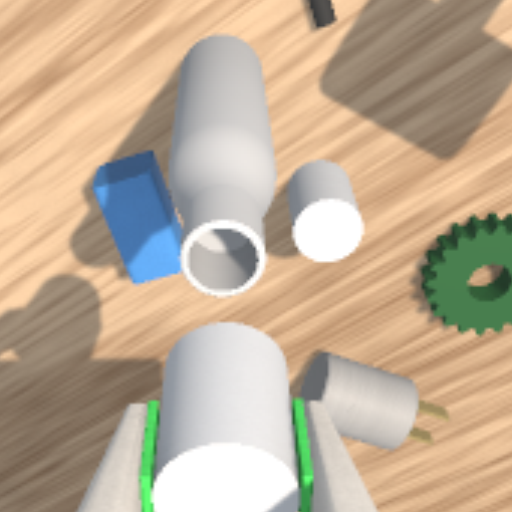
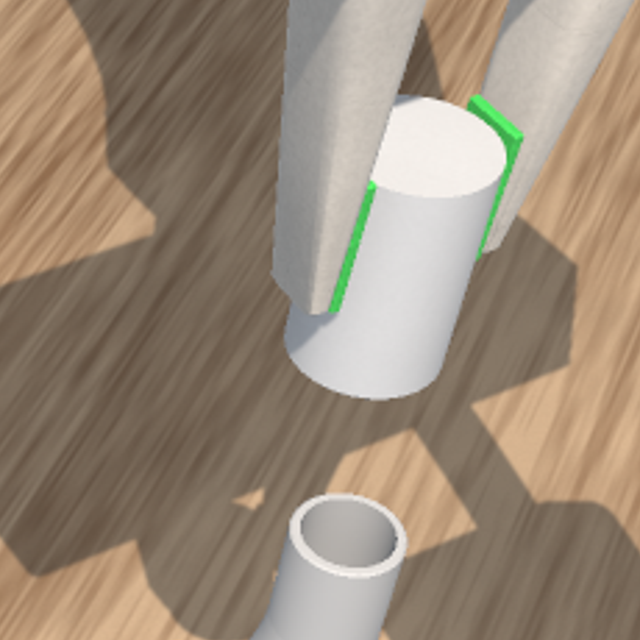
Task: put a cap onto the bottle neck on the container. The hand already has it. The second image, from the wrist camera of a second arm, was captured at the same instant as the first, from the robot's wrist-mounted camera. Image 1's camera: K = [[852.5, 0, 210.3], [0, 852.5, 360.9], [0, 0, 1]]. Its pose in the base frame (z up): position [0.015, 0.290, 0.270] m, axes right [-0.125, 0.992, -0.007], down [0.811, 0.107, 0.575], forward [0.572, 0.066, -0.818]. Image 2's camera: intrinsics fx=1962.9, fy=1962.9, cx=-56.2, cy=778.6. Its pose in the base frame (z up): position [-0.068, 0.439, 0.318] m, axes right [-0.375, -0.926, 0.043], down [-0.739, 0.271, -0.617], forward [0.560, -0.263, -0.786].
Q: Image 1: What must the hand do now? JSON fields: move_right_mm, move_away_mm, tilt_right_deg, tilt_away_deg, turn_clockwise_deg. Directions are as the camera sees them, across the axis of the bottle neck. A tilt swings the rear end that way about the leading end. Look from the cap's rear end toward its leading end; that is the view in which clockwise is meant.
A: {"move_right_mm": -0.3, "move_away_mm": -6.3, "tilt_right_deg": 0, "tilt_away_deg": 0, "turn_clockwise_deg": 0}
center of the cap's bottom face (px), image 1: (225, 373)
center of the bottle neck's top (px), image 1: (222, 260)
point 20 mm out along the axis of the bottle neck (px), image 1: (223, 313)
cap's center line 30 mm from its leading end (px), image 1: (225, 494)
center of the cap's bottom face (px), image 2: (363, 347)
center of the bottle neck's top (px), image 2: (348, 532)
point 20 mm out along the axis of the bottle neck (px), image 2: (378, 428)
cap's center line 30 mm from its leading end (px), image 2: (416, 153)
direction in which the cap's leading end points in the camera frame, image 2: [-0.05, 0.62, 0.78]
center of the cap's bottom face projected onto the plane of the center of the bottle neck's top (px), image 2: (320, 506)
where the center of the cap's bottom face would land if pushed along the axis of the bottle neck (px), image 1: (224, 287)
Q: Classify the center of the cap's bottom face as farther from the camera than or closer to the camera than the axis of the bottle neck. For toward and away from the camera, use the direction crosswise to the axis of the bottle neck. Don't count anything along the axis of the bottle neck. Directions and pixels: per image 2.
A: farther
